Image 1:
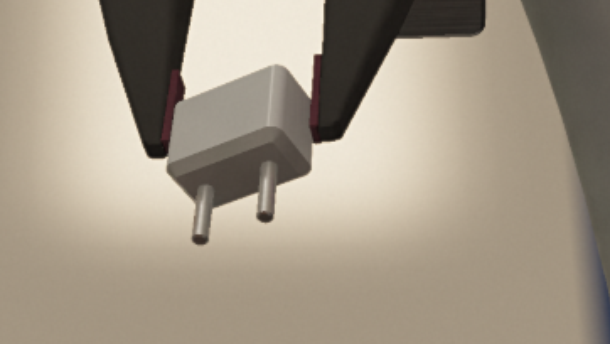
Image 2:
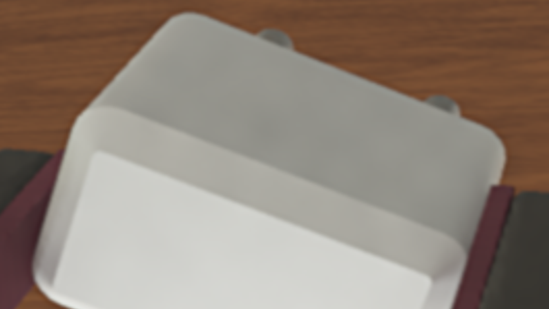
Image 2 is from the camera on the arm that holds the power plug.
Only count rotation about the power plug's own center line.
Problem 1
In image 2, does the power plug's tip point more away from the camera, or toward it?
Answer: away

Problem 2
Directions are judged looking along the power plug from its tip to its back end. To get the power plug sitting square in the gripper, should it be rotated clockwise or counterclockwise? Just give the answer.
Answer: clockwise

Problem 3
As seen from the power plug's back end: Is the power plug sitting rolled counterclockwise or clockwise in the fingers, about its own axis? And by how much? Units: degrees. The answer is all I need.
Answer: 18.8° clockwise

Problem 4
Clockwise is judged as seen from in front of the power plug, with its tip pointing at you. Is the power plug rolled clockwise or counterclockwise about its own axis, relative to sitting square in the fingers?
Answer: counterclockwise

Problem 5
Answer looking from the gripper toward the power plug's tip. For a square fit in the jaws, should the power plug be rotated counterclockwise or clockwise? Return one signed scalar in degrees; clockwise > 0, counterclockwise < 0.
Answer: -18.8

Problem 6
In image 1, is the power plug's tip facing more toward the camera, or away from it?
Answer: toward
